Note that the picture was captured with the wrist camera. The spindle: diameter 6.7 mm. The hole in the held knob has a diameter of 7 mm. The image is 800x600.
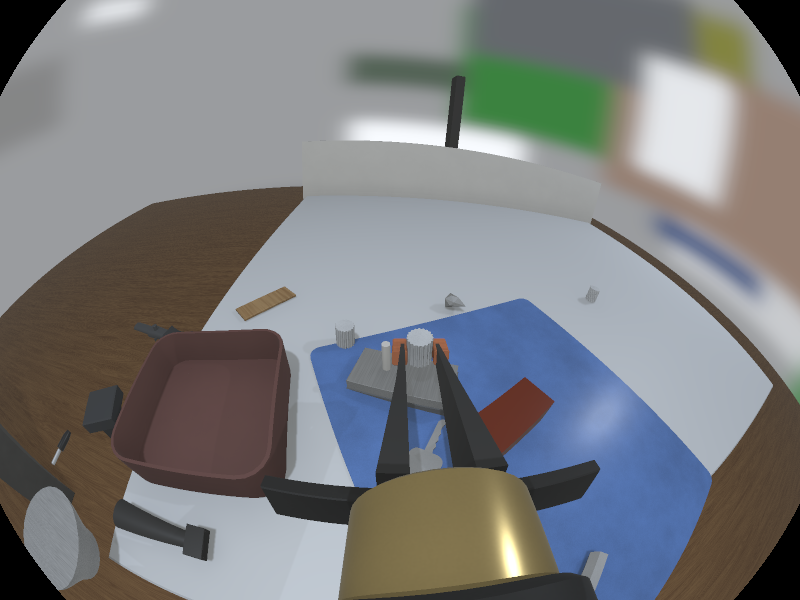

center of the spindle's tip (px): (385,344)
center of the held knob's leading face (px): (419,358)
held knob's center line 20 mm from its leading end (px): (420,337)
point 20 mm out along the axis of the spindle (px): (384,322)
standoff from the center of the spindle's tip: 0.8 mm
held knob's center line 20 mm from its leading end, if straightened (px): (420,336)
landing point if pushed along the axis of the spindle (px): (419,359)
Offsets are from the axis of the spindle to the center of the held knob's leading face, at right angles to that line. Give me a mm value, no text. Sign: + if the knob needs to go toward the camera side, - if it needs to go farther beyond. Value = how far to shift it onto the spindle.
-16.1
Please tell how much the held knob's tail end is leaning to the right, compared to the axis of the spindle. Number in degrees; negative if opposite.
-1
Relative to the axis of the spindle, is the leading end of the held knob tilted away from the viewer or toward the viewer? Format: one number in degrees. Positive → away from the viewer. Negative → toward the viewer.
3
